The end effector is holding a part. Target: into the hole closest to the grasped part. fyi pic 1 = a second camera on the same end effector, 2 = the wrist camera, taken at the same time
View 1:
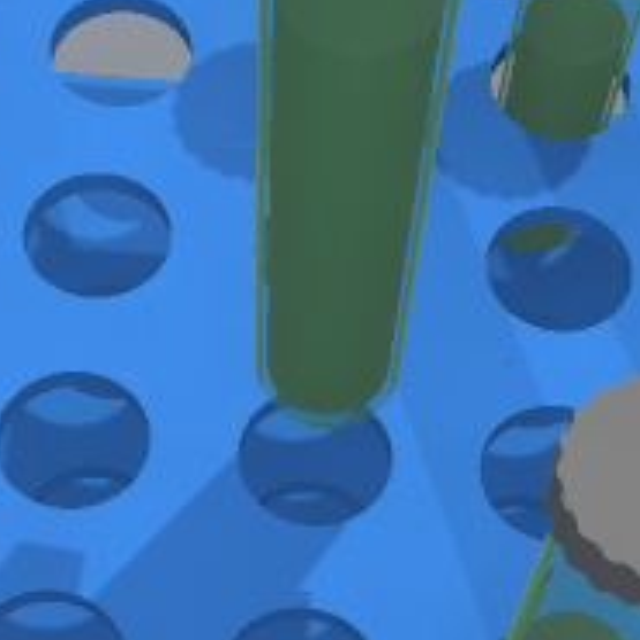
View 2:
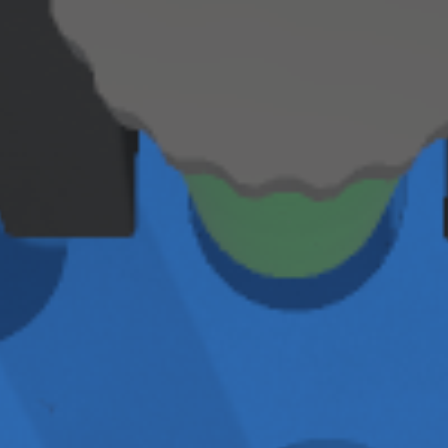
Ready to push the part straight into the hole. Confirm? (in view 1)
Yes. It's lined up and straight, so push it straight in.
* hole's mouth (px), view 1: (315, 456)
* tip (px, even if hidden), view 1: (327, 368)
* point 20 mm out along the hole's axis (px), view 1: (321, 386)
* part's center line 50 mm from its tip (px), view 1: (349, 113)
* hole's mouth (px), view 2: (296, 193)
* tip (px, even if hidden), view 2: (291, 169)
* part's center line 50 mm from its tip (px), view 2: (292, 101)
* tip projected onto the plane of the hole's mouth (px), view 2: (290, 193)
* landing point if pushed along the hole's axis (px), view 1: (319, 457)
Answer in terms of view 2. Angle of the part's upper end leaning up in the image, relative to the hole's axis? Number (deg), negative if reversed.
0
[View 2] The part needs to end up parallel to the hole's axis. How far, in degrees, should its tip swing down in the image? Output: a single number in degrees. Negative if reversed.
0
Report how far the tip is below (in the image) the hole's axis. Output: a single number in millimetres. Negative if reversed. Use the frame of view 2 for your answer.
0.0
